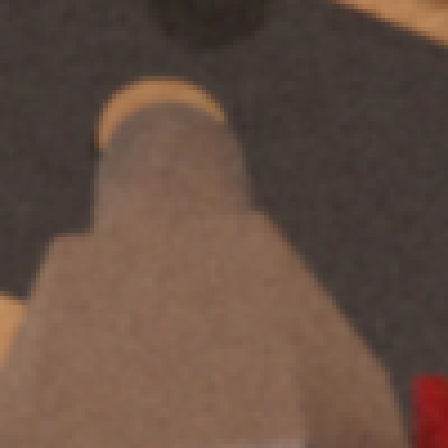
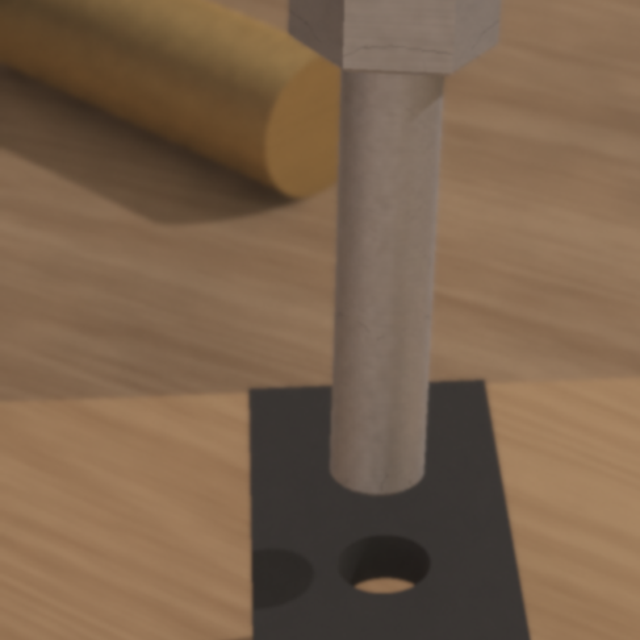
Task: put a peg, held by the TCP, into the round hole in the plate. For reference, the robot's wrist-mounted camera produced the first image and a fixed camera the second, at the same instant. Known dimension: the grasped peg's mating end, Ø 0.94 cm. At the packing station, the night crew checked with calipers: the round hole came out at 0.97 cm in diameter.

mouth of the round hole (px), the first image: (161,149)
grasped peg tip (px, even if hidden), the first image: (171,170)
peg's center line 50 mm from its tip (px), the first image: (182,423)
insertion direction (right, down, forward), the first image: [0.04, -0.25, 0.97]
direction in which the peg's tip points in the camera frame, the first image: [-0.02, -0.33, 0.95]
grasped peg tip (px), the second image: (376,474)
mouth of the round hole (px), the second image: (384,563)
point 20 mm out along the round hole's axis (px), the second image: (381,404)
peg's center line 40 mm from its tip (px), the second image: (391,103)
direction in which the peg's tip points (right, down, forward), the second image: [-0.10, 0.87, 0.49]
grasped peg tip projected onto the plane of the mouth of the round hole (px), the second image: (378,557)
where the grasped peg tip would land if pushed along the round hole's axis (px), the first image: (178,147)
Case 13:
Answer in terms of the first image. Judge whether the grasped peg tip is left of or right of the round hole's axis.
right
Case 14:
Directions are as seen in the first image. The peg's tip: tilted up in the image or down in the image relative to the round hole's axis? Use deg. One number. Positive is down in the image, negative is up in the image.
-4
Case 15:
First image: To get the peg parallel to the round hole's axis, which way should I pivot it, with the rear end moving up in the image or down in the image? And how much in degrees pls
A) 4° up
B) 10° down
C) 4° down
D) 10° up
A
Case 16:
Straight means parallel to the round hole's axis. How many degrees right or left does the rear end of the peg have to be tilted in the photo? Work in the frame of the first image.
3° left.
